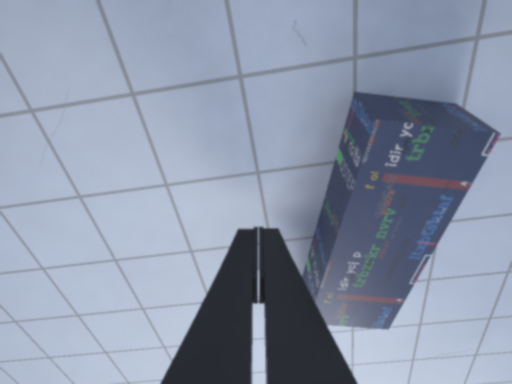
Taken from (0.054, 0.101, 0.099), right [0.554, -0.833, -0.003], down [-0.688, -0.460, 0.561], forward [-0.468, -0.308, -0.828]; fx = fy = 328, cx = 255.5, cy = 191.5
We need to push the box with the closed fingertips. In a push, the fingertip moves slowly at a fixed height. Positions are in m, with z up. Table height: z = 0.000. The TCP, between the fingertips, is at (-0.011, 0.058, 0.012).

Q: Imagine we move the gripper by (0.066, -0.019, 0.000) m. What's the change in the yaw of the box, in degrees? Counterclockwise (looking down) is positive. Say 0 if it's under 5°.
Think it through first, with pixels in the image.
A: The push goes from (258, 239) to (449, 118).
In the image, it goes mostly right.
The center of mass is at (373, 226).
The push's line passes above the center of mass.
Pushing right, above the center of mass, turns it clockwise.
Answer: -30

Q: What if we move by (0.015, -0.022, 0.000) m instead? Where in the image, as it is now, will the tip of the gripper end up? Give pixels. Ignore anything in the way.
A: (335, 238)

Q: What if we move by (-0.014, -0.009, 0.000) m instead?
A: (257, 272)

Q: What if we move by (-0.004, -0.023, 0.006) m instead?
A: (303, 282)
